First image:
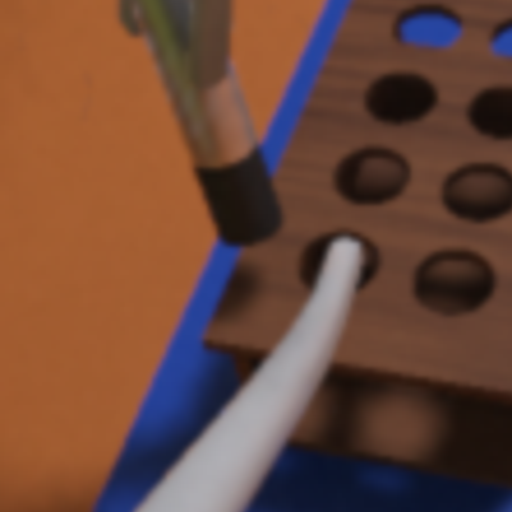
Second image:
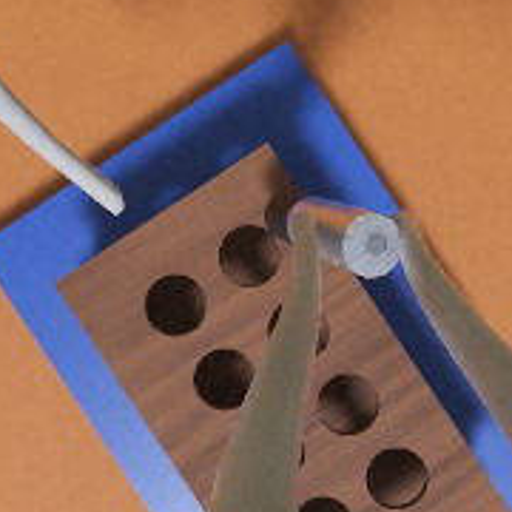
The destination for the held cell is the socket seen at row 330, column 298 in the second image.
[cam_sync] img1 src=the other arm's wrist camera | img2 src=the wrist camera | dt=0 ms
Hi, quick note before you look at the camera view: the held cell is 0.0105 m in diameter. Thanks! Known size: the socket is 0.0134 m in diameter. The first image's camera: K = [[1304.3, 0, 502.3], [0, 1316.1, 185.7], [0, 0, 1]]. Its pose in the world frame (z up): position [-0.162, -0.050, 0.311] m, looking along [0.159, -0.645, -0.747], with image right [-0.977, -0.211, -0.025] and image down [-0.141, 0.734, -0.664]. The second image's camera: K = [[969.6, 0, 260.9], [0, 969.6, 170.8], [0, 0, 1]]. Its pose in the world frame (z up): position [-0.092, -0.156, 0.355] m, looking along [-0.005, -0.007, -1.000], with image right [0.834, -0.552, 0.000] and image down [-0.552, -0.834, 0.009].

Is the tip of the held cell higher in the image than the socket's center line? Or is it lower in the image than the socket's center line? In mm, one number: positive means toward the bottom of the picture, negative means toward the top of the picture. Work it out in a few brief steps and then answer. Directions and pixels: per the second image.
Tip at (288, 215), socket at (298, 330)
Gap along the axis ≈ 9.8 mm
Pushed straight in, it lands at (287, 212)
Its miss has a component of 117.6 px toward the top of the picture
Scale that way ≈ 4.66 px/mm
Offset = 117.6 / 4.66 = 25.2 mm
=> -25.2
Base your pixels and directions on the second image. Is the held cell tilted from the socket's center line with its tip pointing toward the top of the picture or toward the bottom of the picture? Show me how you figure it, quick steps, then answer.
Tip at (288, 215)
30 mm back along its center line: (342, 234)
If it were straight, that would be at (293, 224)
The difference has a component of 10.1 px toward the bottom of the picture
At about 5.75 px/mm, that's 10.1 / 5.75 = 1.8 mm
Its back end leans asin(1.8 / 30) = 3° that way, so its tip points toward the top of the picture
=> Up
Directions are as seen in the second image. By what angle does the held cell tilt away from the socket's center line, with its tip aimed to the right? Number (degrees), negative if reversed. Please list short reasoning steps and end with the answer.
Tip at (288, 215)
30 mm back along its center line: (342, 234)
If it were straight, that would be at (293, 224)
The difference has a component of 49.3 px to the right
At about 5.76 px/mm, that's 49.3 / 5.76 = 8.6 mm
Its back end leans asin(8.6 / 30) = 17° that way, so its tip points to the left
=> -17
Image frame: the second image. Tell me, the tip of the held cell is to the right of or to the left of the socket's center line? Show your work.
Tip at (288, 215), socket at (298, 330)
Gap along the axis ≈ 9.8 mm
Pushed straight in, it lands at (287, 212)
Its miss has a component of 11.9 px to the left
Scale that way ≈ 4.67 px/mm
Offset = 11.9 / 4.67 = 2.5 mm
=> Left
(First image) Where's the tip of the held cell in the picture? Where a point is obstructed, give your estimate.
(252, 228)
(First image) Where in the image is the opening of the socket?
(371, 175)
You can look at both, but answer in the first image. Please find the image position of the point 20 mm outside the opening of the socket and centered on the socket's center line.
(358, 90)
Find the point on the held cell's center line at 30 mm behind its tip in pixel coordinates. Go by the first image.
(191, 59)
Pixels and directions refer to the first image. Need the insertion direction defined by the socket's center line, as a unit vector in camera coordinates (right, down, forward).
[0.03, 0.66, 0.75]
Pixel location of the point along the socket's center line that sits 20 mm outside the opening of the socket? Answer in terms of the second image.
(302, 348)
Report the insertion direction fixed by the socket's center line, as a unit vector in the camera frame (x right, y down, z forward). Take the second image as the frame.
[0.00, -0.01, 1.00]
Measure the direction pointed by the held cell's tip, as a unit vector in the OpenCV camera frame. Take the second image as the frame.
[-0.29, -0.07, 0.96]
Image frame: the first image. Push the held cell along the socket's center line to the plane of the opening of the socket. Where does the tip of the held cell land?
(262, 268)
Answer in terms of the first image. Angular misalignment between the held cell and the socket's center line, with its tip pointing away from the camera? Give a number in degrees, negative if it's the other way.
-16
